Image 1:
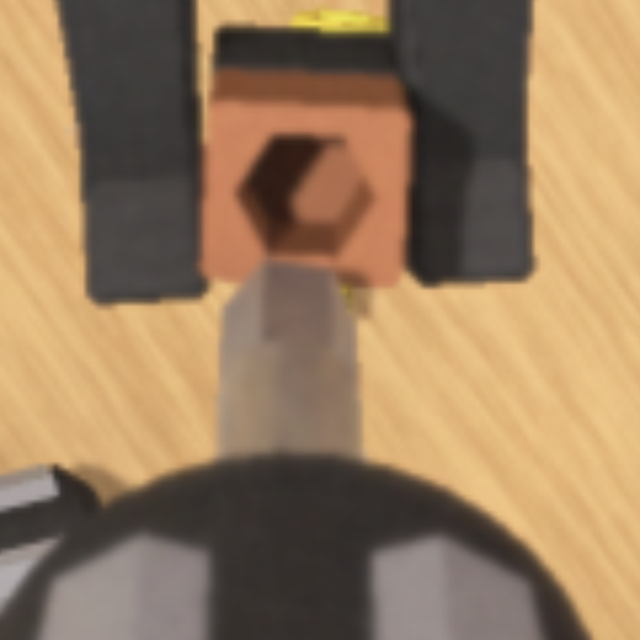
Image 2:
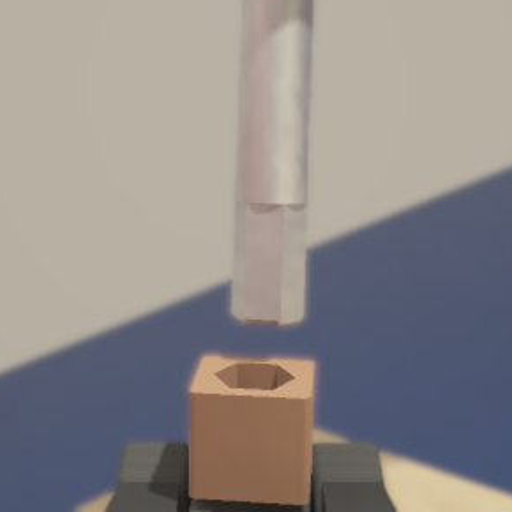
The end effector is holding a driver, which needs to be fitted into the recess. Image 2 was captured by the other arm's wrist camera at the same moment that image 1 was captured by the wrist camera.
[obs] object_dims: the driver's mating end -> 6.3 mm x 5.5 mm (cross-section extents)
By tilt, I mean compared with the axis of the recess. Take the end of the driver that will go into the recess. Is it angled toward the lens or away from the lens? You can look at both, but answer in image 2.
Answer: Toward the lens

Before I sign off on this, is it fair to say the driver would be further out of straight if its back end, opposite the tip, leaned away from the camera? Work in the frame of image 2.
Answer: Yes

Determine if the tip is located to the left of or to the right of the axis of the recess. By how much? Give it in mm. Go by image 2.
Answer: Right, 0.9 mm

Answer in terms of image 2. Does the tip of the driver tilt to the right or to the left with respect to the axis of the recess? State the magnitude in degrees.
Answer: Left, 0.8°

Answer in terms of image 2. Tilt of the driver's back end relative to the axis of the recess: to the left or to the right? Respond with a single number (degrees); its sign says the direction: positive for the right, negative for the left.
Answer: 0.8

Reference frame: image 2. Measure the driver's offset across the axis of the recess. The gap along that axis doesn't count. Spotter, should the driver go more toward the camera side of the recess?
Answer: Yes

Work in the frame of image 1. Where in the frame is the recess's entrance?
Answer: [305, 195]

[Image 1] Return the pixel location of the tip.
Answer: [289, 314]

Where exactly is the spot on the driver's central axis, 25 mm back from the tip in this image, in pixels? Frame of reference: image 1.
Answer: [289, 567]

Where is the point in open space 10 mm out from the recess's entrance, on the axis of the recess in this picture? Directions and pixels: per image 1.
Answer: [308, 243]

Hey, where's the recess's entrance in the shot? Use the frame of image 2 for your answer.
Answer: [254, 375]

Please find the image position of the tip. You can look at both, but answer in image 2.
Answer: [266, 319]

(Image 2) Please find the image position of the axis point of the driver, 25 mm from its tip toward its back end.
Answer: [276, 27]

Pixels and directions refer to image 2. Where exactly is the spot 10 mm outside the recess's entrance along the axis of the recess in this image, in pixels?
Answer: [256, 255]

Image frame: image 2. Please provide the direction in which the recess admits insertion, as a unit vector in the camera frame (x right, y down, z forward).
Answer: [-0.02, 0.99, 0.11]

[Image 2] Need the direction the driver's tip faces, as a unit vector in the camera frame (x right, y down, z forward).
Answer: [-0.04, 1.00, -0.05]

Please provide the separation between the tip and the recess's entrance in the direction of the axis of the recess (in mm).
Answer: 3.1 mm

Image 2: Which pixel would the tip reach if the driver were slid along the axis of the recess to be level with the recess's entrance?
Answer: [266, 355]

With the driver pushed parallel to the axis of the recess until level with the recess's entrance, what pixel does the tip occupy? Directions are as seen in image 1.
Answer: [288, 297]
